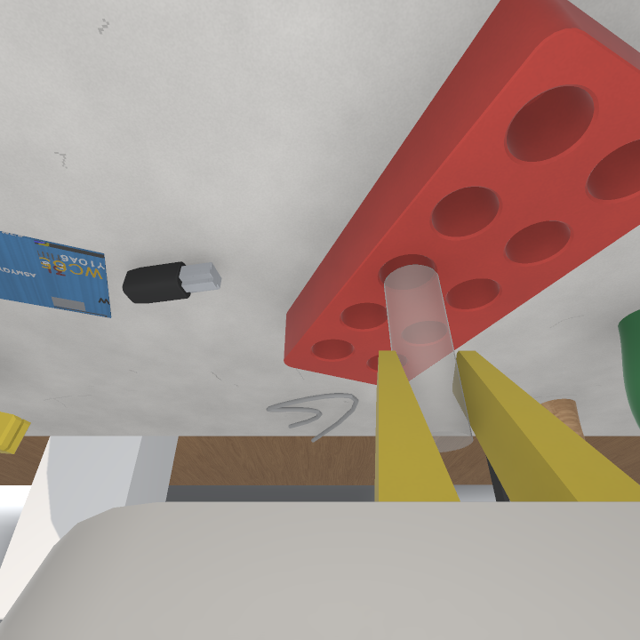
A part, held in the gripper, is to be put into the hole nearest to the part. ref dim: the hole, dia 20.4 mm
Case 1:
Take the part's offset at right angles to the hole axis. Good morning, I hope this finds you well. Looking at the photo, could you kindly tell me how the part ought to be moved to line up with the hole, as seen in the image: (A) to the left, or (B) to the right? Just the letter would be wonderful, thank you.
A
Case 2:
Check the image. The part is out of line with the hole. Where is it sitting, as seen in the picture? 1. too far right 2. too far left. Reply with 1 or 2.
1
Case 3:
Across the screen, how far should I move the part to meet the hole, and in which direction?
0.9 mm to the left
